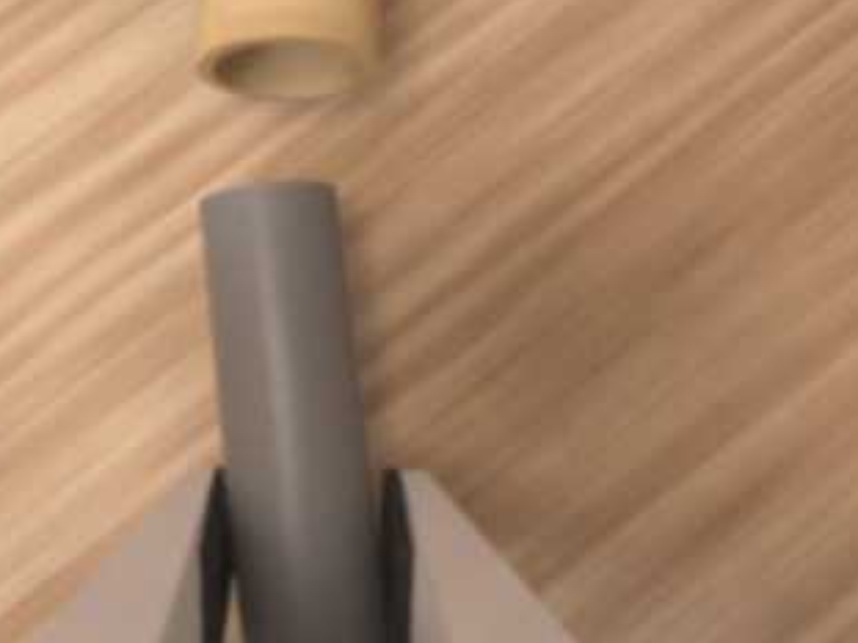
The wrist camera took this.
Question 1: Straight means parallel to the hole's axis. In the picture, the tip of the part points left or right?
left

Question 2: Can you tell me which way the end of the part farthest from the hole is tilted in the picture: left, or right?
Right

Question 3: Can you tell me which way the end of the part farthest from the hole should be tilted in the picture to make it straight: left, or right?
Left

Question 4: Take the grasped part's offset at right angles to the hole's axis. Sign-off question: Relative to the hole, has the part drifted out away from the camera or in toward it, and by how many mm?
Out away from the camera, 8.6 mm

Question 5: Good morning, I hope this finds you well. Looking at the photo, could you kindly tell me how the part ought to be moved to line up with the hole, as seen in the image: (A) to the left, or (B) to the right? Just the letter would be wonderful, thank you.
B

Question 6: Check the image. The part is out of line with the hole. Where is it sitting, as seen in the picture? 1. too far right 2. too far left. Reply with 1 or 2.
2
